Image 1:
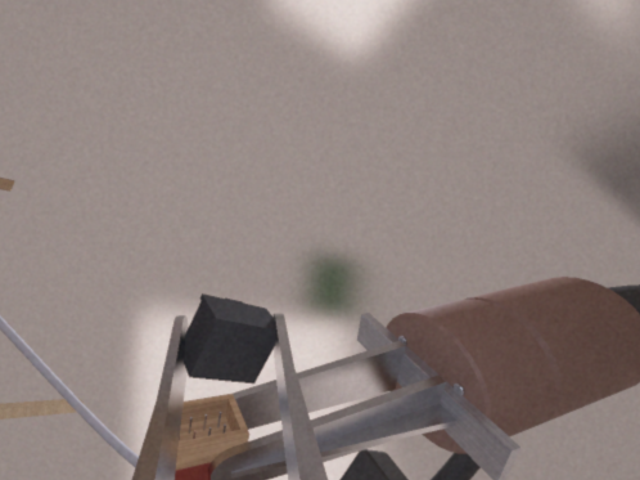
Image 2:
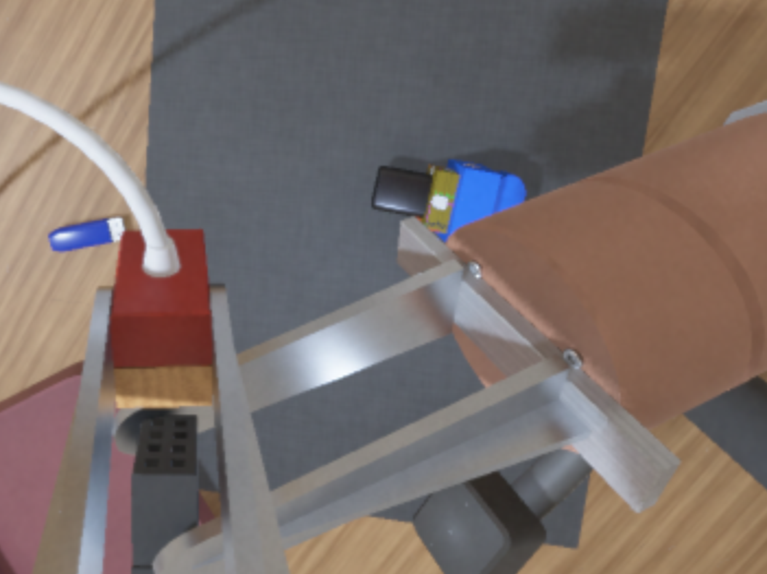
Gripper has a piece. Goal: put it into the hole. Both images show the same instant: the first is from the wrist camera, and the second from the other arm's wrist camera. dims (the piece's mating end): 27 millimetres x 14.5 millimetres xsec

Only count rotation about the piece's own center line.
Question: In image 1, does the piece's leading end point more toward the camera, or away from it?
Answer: Away
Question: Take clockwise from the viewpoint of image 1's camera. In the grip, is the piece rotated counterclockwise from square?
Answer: Yes
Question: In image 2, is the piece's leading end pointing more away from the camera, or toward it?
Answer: Toward
